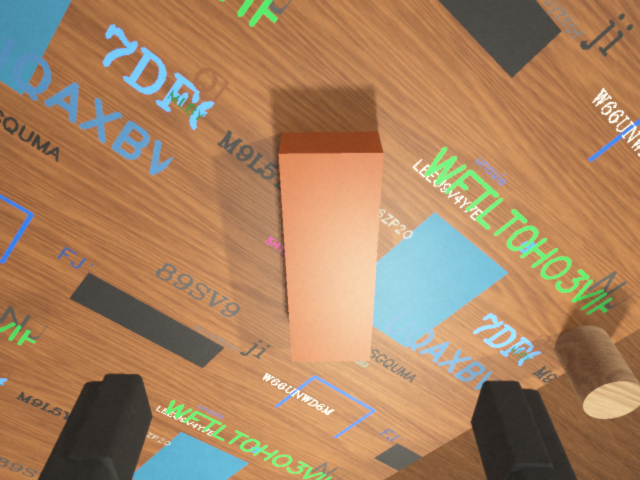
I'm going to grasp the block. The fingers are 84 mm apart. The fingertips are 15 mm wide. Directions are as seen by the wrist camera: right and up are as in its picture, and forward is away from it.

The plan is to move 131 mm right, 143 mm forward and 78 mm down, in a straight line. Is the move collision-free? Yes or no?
Yes
